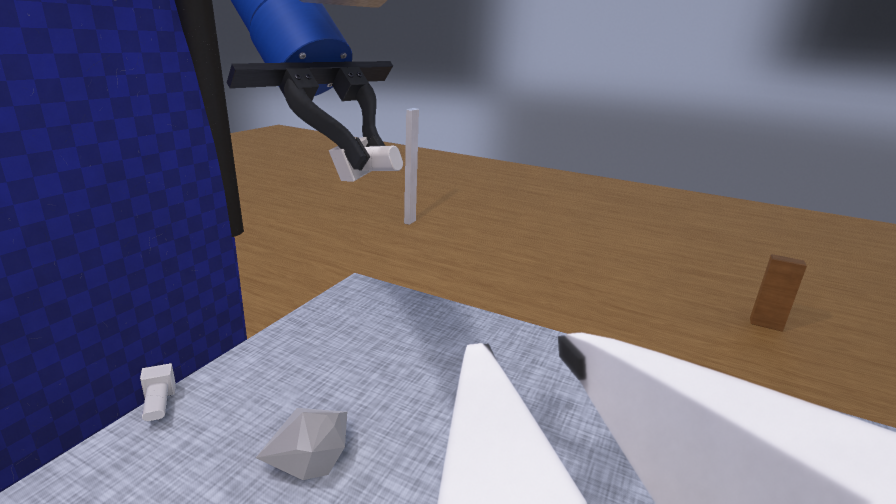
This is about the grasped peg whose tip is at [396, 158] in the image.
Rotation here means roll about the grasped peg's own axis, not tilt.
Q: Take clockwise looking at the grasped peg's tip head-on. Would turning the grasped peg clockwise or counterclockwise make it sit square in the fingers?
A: clockwise
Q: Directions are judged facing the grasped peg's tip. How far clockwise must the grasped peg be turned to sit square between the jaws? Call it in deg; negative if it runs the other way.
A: 15
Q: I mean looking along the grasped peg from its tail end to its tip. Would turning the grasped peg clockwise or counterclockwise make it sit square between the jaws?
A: counterclockwise
